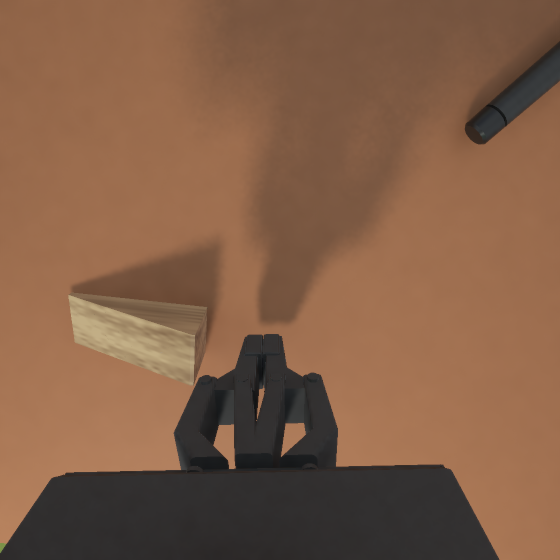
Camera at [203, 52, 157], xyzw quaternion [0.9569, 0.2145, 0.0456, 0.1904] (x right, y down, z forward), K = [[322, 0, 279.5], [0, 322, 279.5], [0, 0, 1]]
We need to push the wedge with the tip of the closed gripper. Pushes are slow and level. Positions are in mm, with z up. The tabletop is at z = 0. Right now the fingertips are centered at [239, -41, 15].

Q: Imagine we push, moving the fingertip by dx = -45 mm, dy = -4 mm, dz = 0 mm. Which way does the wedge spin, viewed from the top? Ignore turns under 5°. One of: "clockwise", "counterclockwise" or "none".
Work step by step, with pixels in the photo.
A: The push goes from [264, 351] to [180, 326].
In the photo, it goes mostly left.
The center of mass is at [152, 334]. Projected to the push's height, it's at [149, 340].
The push's line passes above the center of mass.
Pushing left, above the center of mass, turns it counterclockwise.
Answer: counterclockwise
